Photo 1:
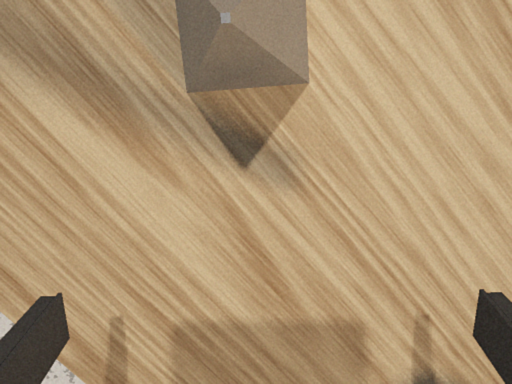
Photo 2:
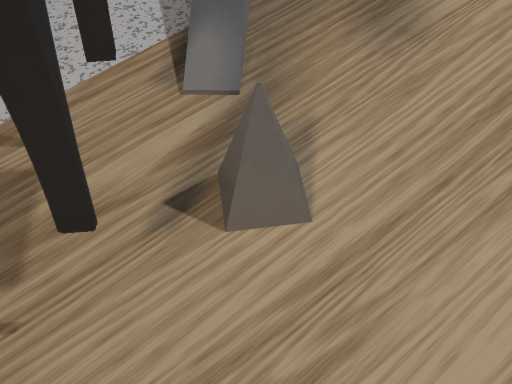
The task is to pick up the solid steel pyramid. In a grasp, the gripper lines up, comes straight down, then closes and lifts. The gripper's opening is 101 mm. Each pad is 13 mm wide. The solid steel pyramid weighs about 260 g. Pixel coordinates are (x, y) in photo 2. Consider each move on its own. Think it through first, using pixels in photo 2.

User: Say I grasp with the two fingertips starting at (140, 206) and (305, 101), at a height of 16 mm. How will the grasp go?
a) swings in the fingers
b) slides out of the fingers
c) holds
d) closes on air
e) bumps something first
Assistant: Way in: clear.
The fingers overlap it by 14 mm from their tips.
They meet a corner or a slope.
That's too steep for friction to hold.
Answer: b

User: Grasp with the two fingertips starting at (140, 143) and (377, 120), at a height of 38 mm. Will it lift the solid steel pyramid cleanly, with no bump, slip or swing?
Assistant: Way in: clear.
The fingers overlap it by 25 mm from their tips.
Width at the pads: 15 mm
Once gripped, the pads press on it about 15° from head-on.
Weight: about 260 g
Center of mass: (262, 170), 0 mm horizontally from the middle of where it's gripped
The pads can hold that.
Answer: Yes

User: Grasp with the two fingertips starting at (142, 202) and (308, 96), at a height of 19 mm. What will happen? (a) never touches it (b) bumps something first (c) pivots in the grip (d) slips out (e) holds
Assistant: Way in: clear.
The fingers overlap it by 14 mm from their tips.
They meet a corner or a slope.
That's too steep for friction to hold.
Answer: d

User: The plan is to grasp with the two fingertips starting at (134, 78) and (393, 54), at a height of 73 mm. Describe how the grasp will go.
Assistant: Way in: clear.
Between the pads: nothing. They close 10 mm short of it.
Answer: The fingers miss it, and close on air.

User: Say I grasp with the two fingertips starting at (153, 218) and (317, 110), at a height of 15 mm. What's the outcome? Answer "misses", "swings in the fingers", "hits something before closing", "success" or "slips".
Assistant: Way in: clear.
The fingers overlap it by 36 mm from their tips.
They meet a corner or a slope.
That's too steep for friction to hold.
Answer: slips

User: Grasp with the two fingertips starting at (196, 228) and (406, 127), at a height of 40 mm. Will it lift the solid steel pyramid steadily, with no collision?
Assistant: Way in: clear.
Between the pads: nothing. They close 17 mm to the side of it.
Answer: No.
